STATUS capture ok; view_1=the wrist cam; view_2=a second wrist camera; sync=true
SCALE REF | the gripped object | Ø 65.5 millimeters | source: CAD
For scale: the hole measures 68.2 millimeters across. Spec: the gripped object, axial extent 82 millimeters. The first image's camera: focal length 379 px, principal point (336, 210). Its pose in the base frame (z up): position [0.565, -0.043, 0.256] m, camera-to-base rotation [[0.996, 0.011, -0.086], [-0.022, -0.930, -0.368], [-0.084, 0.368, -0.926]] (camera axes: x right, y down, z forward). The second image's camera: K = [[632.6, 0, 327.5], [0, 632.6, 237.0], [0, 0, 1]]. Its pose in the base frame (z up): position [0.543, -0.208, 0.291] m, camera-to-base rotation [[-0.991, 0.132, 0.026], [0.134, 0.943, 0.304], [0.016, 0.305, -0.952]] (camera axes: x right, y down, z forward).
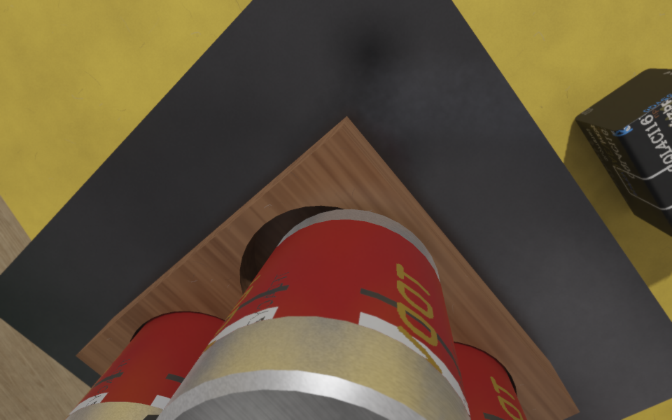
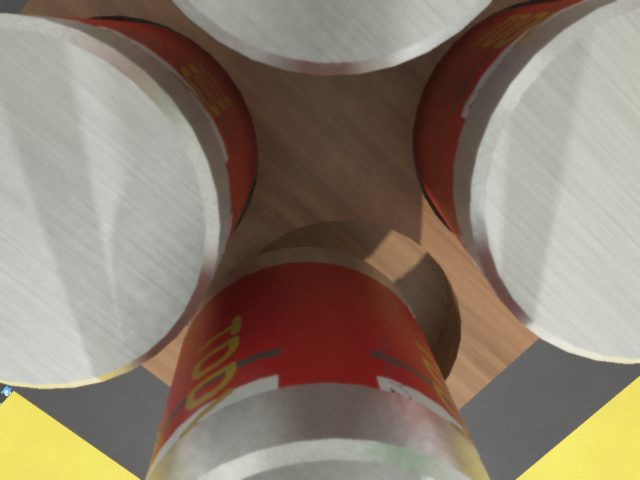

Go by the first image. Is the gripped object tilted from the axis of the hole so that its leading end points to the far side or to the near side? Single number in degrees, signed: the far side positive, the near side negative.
2
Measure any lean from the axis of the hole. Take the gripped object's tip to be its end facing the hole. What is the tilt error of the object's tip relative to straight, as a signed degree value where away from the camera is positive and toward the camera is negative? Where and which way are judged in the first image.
+2°
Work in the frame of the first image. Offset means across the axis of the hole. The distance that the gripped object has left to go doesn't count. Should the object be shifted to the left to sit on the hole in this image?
Yes
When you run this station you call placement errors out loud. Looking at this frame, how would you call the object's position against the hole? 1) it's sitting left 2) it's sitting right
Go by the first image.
2
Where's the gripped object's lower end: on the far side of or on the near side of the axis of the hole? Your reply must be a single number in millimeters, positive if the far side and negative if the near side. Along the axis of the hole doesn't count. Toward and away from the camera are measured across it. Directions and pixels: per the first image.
-3.6
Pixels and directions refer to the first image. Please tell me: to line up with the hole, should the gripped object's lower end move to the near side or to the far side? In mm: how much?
3.6 mm to the far side
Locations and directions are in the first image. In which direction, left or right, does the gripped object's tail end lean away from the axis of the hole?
Left
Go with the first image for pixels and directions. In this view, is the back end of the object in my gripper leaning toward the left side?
Yes
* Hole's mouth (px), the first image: (323, 285)
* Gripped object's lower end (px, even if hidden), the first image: (352, 288)
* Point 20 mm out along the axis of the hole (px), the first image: (317, 317)
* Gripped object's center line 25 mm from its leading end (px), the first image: (343, 328)
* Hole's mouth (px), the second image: (342, 335)
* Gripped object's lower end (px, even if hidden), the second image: (302, 353)
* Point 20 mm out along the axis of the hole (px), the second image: (344, 370)
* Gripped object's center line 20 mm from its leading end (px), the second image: (306, 394)
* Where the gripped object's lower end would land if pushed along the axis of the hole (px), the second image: (303, 346)
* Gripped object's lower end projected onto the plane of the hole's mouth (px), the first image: (352, 281)
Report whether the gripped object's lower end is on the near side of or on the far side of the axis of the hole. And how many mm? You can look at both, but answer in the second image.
3.4 mm to the far side
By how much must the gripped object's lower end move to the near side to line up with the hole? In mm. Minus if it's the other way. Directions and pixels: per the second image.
3.4
